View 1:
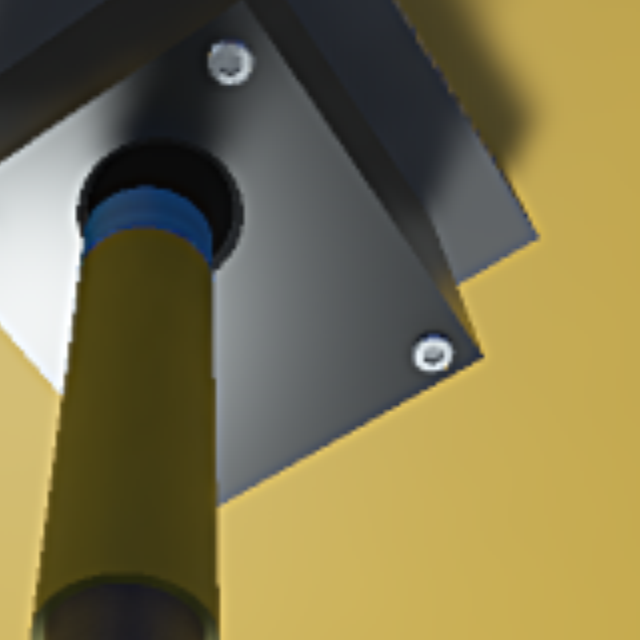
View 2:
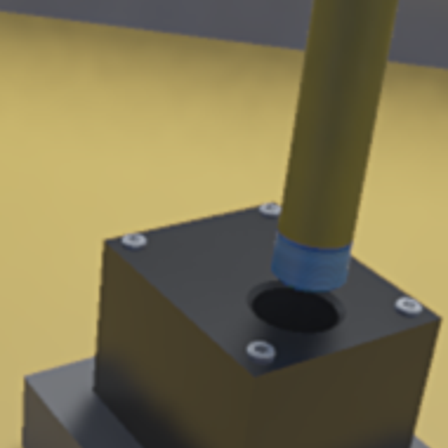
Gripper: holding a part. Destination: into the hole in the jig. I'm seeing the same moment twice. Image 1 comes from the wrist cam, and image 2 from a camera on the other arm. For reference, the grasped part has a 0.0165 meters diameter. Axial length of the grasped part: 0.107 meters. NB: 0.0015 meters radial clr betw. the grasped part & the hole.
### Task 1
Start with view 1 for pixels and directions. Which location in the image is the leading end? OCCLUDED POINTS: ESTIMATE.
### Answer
(147, 241)

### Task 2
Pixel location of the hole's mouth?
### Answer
(160, 215)

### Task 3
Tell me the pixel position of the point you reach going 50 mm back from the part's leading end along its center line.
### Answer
(132, 504)

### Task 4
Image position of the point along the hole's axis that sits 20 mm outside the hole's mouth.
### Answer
(158, 286)

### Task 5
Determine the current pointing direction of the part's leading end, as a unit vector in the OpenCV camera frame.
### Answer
[0.01, -0.56, 0.83]

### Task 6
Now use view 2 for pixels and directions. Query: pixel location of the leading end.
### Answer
(307, 277)

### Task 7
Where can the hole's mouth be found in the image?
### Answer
(295, 305)

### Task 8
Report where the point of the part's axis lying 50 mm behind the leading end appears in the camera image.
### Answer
(346, 55)

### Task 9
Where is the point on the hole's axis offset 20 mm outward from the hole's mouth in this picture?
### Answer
(309, 226)

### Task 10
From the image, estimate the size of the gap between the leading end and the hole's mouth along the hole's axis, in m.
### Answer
0.0076 m

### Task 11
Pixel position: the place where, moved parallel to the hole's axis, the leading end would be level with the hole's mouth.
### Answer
(302, 306)

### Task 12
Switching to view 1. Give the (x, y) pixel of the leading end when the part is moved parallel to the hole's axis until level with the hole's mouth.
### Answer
(148, 216)

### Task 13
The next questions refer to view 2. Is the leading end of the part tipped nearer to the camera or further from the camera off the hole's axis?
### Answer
Nearer

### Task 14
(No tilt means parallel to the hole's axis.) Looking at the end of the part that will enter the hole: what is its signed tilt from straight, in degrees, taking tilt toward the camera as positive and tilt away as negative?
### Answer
5°

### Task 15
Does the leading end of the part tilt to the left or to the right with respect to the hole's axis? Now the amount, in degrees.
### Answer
0 degrees

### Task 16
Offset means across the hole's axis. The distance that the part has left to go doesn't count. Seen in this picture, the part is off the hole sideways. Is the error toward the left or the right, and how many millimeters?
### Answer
Toward the right, 1.5 mm

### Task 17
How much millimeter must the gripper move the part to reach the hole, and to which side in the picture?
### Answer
1.5 mm to the left
